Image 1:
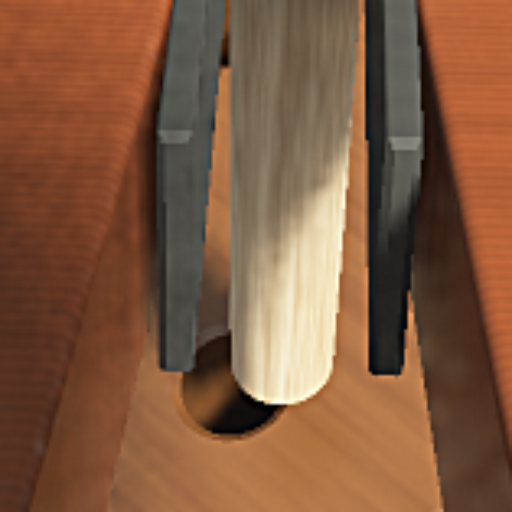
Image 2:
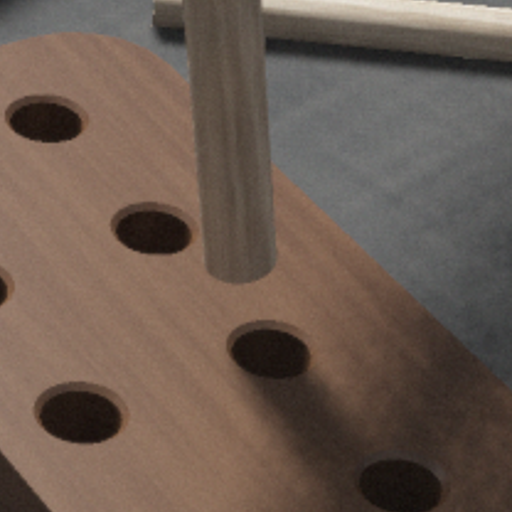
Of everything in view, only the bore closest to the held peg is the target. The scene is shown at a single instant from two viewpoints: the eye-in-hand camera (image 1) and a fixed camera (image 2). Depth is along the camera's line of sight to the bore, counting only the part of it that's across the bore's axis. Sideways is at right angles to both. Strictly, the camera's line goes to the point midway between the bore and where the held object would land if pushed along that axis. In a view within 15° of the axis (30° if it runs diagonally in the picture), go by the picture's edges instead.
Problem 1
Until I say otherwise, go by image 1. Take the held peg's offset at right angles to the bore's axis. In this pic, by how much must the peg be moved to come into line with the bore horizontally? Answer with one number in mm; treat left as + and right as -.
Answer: +4 mm

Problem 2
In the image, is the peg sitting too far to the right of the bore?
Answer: Yes

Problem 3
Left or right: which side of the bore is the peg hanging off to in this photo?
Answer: right

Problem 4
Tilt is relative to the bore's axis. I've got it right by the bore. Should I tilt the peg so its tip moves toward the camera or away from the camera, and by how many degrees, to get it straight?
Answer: Tip away from the camera, 4°

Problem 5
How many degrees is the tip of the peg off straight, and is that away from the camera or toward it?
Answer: 4°, toward the camera

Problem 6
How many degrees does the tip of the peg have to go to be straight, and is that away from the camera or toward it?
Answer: 4°, away from the camera

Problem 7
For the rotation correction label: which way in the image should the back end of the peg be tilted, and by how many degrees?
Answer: Left, 9°

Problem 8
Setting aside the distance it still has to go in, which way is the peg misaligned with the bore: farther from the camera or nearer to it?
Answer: Nearer

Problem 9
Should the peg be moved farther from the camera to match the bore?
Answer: Yes

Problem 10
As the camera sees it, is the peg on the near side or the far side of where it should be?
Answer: the near side
